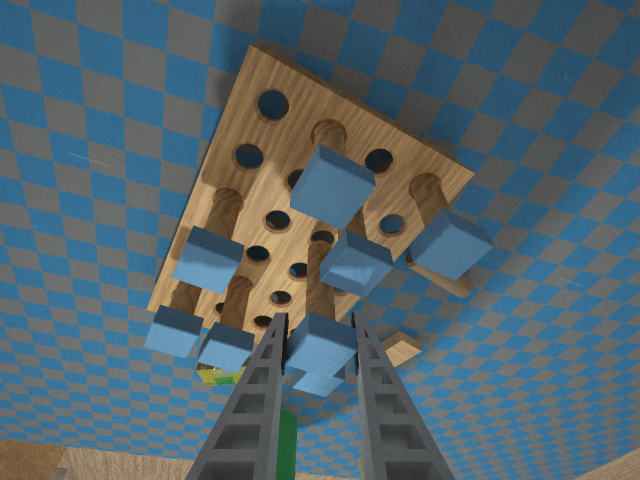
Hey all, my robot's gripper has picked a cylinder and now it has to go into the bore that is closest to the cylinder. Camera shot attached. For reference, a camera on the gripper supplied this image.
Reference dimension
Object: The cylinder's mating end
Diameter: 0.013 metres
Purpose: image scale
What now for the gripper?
Swing the cylinder's back end 2.3 degrees further from the camera, pivoting on its tip. Shift the cylinder 1 mm to the right and 1 mm further from the camera. Then push it straight in.
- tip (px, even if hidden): (320, 248)
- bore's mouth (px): (322, 241)
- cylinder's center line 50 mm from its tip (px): (320, 321)
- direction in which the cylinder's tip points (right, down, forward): [0.00, -0.60, 0.80]
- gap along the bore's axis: 7 mm
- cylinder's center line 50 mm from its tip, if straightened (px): (320, 324)
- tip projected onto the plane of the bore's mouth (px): (320, 240)
